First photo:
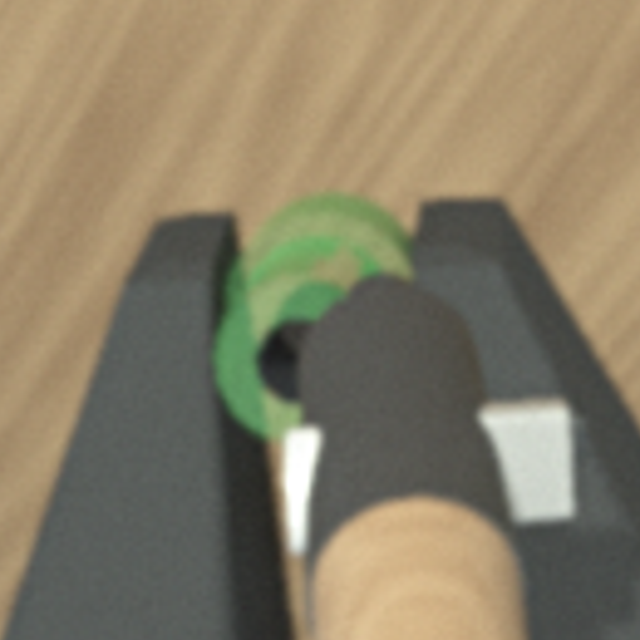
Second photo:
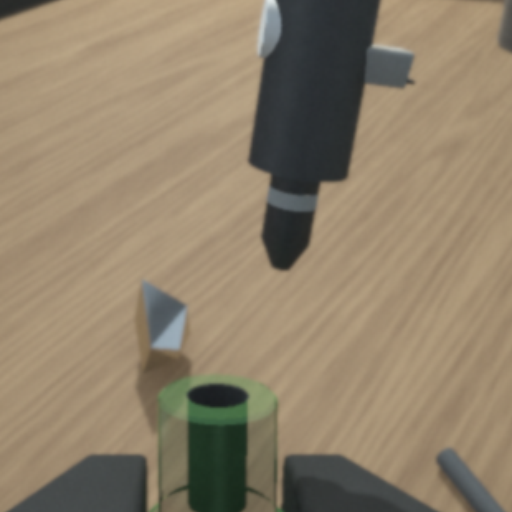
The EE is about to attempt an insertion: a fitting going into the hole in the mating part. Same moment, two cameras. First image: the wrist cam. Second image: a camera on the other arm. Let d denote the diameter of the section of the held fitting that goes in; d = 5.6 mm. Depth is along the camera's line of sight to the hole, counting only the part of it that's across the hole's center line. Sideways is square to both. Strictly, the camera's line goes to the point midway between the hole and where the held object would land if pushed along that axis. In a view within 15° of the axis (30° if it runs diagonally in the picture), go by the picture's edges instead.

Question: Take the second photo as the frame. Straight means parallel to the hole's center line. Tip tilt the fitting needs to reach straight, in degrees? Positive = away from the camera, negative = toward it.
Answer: -8.4°
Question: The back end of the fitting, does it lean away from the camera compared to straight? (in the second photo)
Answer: No
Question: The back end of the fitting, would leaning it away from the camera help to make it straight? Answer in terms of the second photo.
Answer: Yes
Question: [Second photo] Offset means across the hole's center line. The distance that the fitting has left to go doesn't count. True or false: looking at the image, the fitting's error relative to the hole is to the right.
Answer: True
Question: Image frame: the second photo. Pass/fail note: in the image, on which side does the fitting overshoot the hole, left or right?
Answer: Right
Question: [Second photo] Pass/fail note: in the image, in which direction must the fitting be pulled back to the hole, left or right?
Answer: Left
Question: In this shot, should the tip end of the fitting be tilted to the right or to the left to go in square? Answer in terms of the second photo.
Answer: It should be tilted to the right.
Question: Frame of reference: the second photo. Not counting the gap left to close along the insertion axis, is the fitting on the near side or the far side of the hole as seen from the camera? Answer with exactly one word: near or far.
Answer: far
